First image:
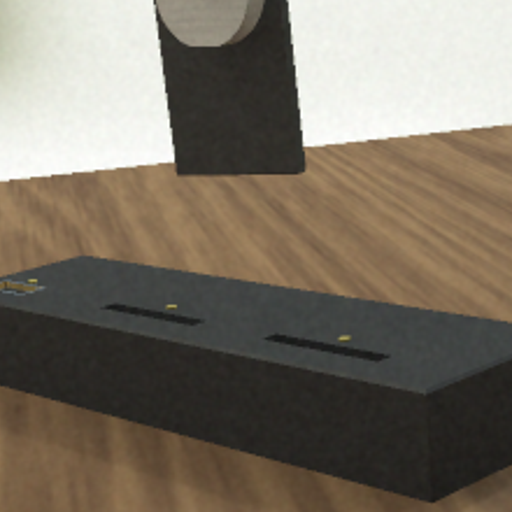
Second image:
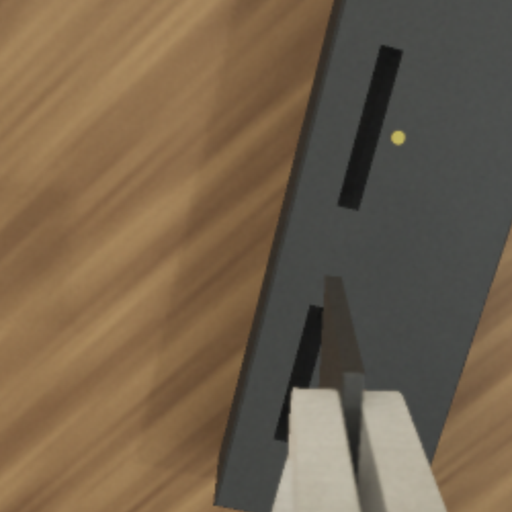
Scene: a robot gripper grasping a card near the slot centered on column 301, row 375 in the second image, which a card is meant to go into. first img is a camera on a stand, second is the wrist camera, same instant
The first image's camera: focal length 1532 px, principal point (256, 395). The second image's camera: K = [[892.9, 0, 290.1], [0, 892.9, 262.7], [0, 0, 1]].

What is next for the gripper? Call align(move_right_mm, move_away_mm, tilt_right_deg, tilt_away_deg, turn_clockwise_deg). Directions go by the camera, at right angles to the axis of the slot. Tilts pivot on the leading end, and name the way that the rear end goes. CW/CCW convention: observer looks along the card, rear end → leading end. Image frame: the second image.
align(-4.1, 14.6, 0, 2, 11)
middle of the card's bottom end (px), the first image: (240, 174)
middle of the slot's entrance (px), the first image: (325, 347)
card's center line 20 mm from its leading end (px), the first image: (224, 46)
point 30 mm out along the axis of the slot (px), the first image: (310, 158)
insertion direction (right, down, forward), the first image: [0.09, 0.95, 0.30]
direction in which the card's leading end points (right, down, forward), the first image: [0.12, 0.95, 0.28]
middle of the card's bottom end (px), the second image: (327, 361)
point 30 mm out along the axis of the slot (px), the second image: (308, 471)
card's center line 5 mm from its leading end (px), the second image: (330, 376)
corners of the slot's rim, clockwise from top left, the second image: (309, 304), (331, 309), (293, 443), (273, 439)
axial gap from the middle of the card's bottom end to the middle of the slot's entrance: 26.8 mm
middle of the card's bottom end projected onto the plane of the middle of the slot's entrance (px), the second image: (318, 292)
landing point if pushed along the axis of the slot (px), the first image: (254, 336)
